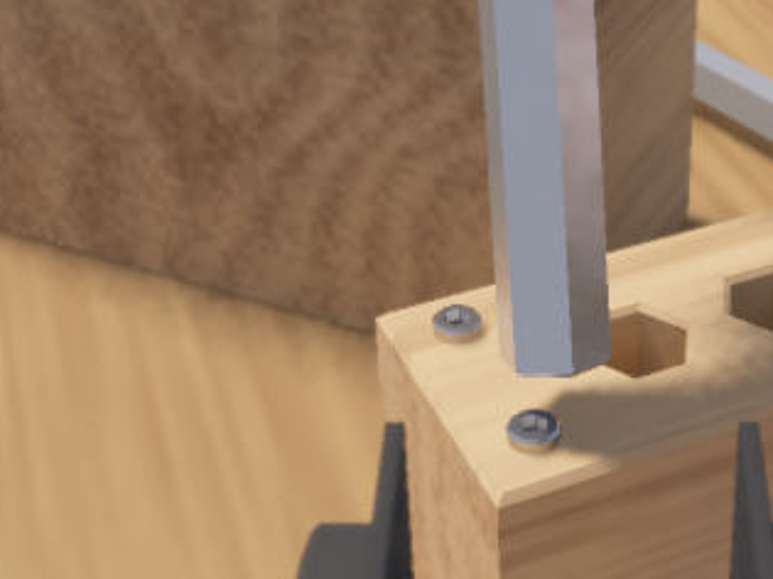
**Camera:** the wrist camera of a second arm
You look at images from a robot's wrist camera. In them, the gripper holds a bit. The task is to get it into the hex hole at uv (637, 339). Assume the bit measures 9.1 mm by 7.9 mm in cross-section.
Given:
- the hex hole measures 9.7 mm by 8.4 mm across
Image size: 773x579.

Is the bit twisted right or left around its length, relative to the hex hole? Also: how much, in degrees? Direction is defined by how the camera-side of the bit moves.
22° right

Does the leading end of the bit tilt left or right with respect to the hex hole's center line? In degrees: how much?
4° right

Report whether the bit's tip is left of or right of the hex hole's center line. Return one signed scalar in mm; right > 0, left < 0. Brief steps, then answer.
Leading end at (555,363), hex hole at (637,339)
Gap along the axis ≈ 4.9 mm
Pushed straight in, it lands at (555,413)
Its miss has a component of 81.1 px left
Scale that way ≈ 12.0 px/mm
Offset = 81.1 / 12.0 = 6.8 mm
Final answer: -6.8

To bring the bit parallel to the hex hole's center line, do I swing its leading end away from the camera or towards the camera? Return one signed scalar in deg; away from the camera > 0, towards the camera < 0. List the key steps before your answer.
If it were straight, the bit would be seen about 52° from end-on
It's seen about 72° from end-on
Its rear end leans 72 - 52 = 20° away from the camera, so its leading end points towards the camera
Final answer: +20

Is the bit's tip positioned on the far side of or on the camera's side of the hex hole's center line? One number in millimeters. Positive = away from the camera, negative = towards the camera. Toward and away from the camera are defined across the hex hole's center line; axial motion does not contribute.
-10.0

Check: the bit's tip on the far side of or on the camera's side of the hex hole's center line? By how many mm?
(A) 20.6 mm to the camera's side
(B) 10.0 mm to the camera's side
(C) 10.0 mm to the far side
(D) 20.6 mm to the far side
B

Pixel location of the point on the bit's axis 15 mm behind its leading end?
(545,178)

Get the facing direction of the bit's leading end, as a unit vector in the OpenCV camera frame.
[0.05, 0.99, 0.12]

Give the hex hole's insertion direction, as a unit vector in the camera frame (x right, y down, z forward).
[-0.01, 0.90, 0.44]

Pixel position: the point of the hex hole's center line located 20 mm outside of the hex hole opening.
(643,137)

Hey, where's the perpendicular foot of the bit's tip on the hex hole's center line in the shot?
(639,291)
